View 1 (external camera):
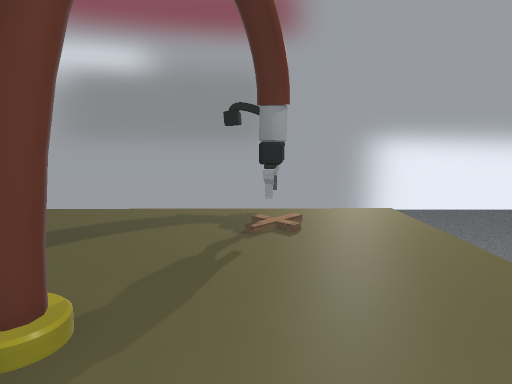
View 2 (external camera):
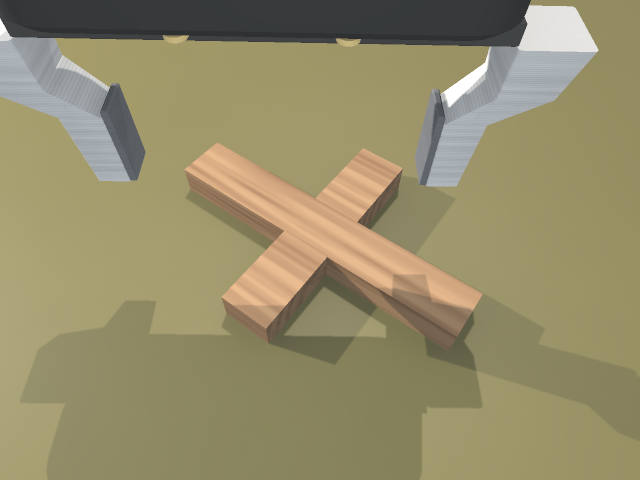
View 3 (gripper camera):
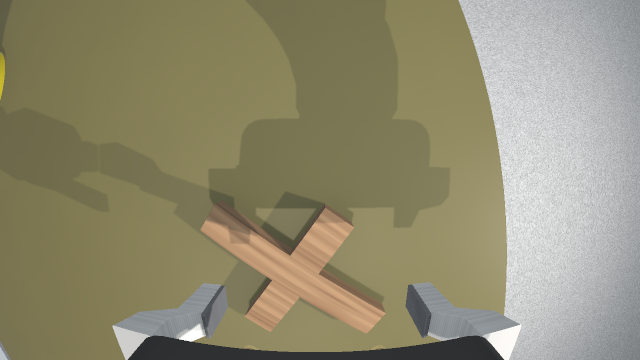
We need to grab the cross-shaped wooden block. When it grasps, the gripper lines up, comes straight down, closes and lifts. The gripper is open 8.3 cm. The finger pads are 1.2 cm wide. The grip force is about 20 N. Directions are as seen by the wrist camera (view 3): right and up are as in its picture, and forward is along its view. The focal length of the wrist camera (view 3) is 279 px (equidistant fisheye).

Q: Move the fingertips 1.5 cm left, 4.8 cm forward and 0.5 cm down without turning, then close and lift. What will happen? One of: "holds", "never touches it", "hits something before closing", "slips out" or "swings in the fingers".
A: holds
